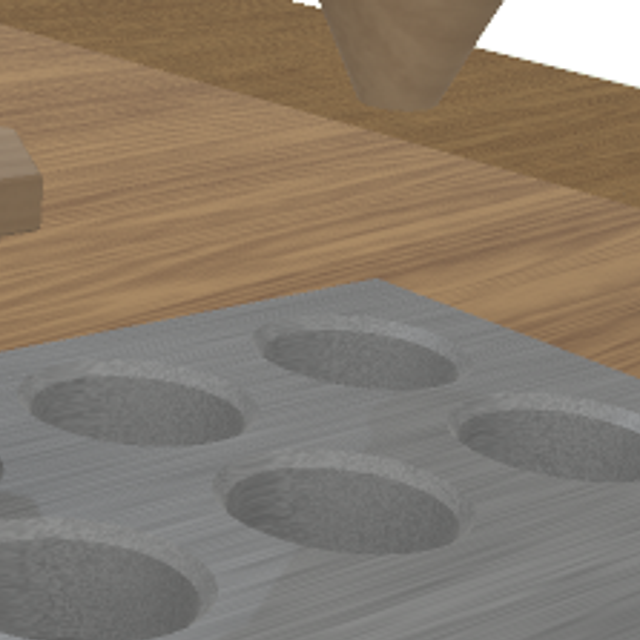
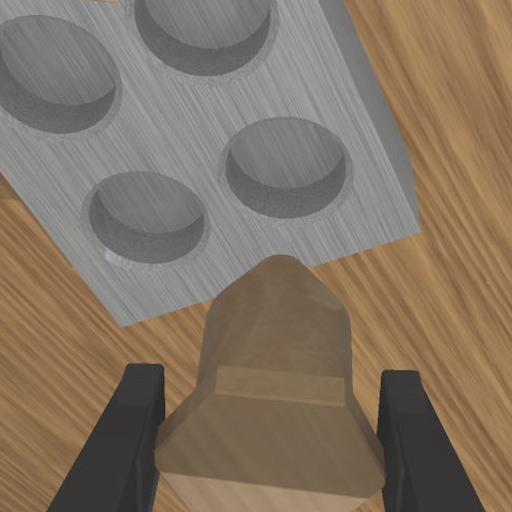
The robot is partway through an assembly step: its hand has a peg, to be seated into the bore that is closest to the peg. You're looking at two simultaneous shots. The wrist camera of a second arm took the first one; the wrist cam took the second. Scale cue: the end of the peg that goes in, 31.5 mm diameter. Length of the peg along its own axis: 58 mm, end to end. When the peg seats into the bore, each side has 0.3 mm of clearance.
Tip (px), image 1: (397, 100)
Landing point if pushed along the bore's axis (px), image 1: (362, 350)
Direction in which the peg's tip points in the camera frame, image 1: [-0.04, 0.85, 0.53]
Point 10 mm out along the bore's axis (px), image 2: (284, 198)
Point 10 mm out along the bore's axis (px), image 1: (370, 290)
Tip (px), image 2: (281, 275)
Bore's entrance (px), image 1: (362, 350)
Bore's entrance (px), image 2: (285, 175)
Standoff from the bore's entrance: 39.6 mm
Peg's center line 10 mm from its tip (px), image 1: (404, 33)
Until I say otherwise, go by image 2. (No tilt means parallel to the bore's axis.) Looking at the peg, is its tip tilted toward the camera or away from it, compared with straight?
away
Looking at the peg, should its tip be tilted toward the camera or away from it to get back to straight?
toward
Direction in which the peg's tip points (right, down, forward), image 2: [0.04, -0.62, 0.79]
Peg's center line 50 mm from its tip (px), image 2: (271, 438)
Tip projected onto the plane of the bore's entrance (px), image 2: (285, 175)
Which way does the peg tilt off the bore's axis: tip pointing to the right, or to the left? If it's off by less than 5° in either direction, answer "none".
none
